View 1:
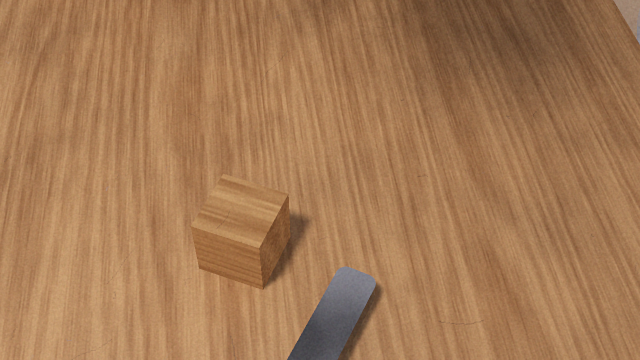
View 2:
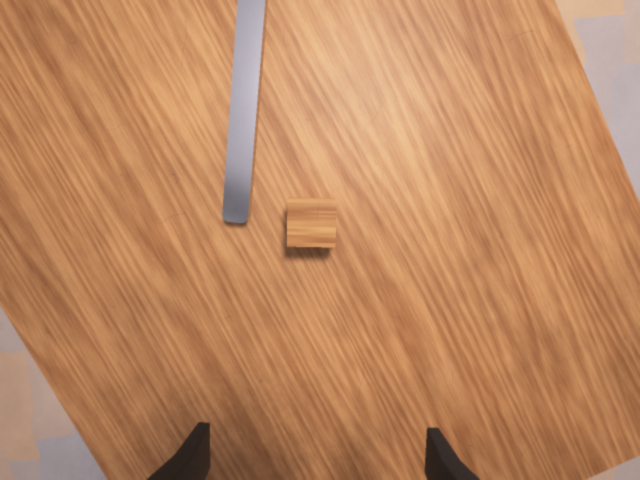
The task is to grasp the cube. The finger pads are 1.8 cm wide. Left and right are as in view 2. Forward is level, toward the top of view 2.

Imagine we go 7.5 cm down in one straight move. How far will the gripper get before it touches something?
All the way
